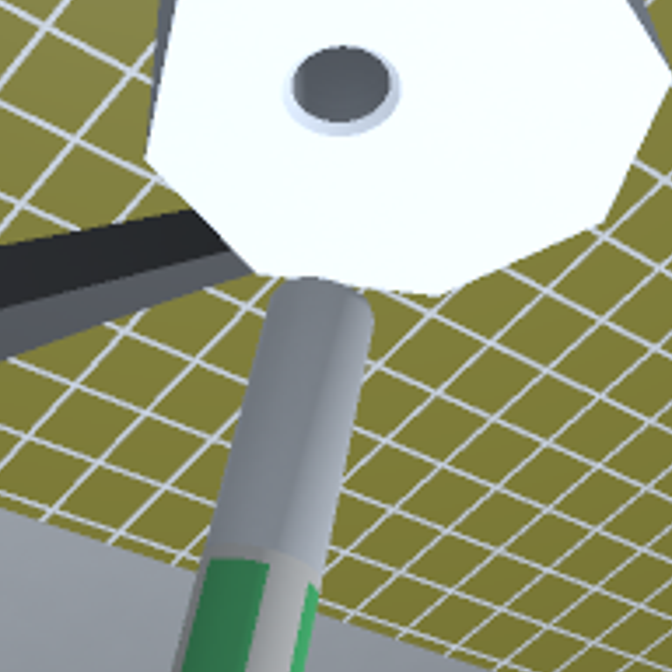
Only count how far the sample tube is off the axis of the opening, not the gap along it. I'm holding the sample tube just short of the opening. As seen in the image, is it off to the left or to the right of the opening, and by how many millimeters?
To the left, 2.8 mm

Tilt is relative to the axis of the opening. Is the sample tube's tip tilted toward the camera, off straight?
Yes.

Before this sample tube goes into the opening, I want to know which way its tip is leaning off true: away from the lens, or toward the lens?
Toward the lens

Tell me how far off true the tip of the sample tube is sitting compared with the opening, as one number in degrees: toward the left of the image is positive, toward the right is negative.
-15°

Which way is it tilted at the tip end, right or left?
right

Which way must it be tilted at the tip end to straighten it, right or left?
left

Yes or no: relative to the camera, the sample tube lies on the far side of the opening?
Yes

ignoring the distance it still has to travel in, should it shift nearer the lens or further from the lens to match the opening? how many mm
nearer the lens, 1.4 mm

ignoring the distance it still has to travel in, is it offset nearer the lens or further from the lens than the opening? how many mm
further from the lens, 1.4 mm
